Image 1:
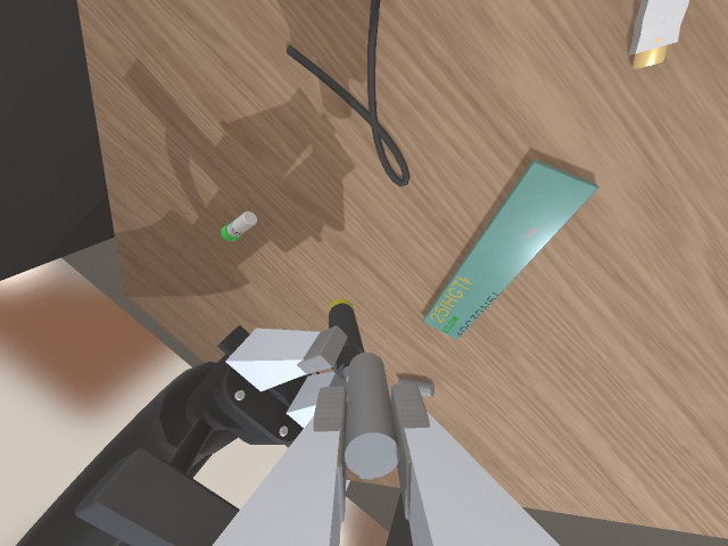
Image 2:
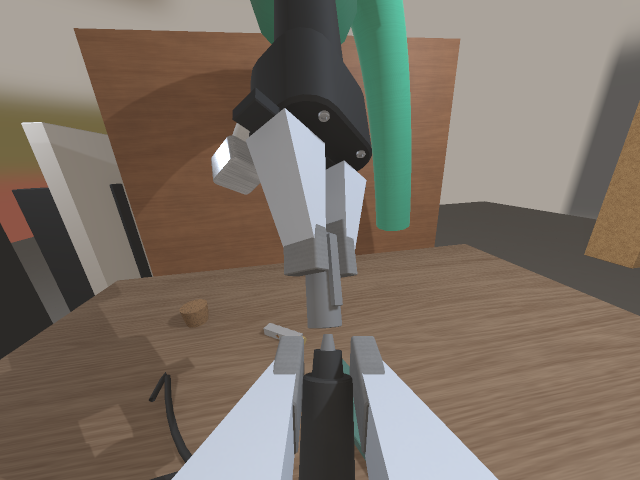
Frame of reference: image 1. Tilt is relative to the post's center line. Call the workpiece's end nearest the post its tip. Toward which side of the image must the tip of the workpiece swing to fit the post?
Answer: Left
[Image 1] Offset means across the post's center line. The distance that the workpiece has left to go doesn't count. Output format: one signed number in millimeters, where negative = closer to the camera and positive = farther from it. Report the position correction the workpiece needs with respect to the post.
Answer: 5.7
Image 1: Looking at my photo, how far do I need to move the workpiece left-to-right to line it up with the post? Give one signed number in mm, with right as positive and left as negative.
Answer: -7.8 mm
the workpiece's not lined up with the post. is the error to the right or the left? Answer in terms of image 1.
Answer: to the right
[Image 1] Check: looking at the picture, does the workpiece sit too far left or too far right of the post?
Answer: Too far right
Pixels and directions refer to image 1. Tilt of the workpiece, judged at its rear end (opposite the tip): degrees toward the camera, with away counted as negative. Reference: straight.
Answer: 2°
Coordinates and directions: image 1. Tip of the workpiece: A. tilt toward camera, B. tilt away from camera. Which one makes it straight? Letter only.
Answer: A
